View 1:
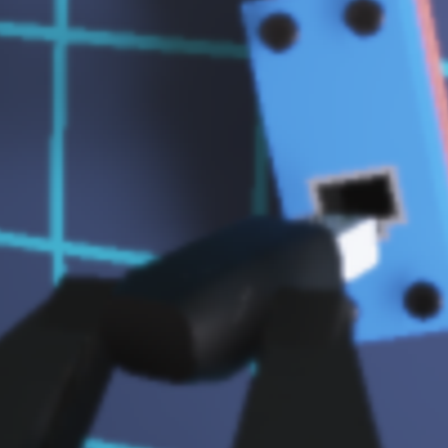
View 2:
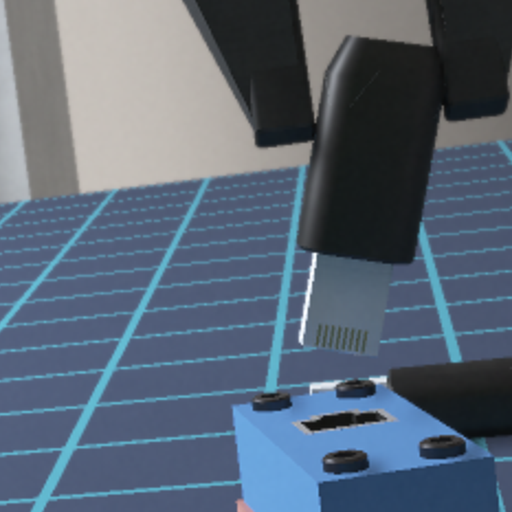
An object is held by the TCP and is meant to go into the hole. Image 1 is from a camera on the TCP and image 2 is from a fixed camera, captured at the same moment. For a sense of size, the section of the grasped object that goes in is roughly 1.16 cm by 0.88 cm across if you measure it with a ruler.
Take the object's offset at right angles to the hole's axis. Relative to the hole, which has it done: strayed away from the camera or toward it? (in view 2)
away

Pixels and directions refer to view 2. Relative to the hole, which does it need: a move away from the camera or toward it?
toward

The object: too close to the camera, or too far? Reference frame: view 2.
Too far

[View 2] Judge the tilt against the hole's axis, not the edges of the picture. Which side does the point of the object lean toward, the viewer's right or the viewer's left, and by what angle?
The viewer's left, 16°

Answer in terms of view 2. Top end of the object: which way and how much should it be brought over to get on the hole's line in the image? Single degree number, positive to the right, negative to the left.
-16°
